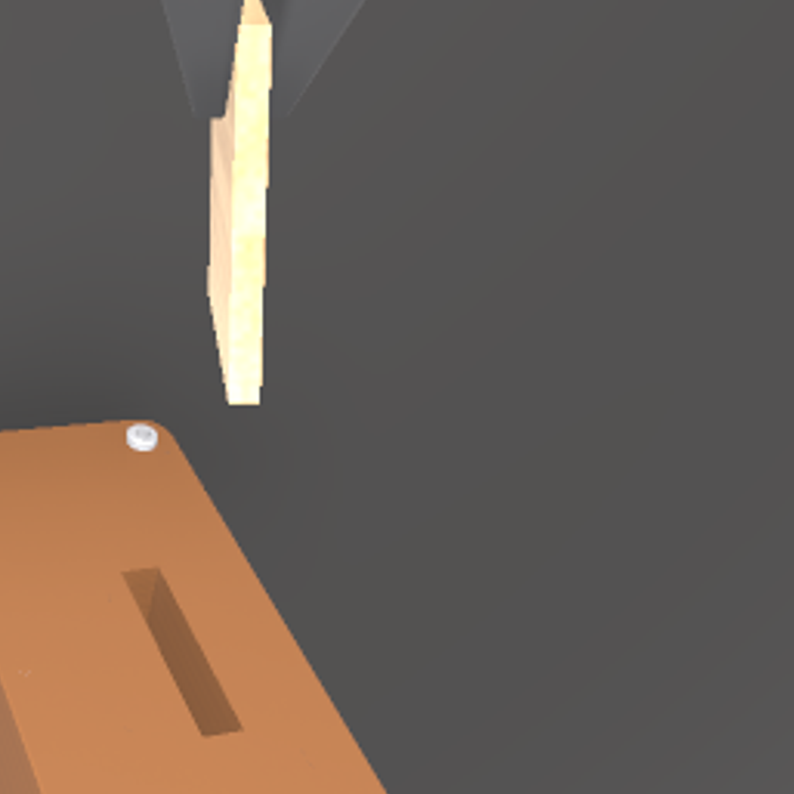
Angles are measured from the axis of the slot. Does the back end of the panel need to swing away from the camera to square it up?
No
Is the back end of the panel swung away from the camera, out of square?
Yes
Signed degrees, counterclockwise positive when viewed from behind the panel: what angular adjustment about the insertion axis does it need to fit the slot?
+19
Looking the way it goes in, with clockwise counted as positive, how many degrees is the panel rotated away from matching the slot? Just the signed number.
+19
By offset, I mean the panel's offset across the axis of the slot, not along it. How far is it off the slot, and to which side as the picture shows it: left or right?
2 mm to the left
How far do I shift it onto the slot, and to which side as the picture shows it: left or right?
2 mm to the right
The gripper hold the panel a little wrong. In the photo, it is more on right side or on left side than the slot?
Left side
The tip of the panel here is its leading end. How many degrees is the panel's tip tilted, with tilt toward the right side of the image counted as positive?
10°
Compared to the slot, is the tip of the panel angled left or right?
Right.
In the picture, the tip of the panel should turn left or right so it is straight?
left
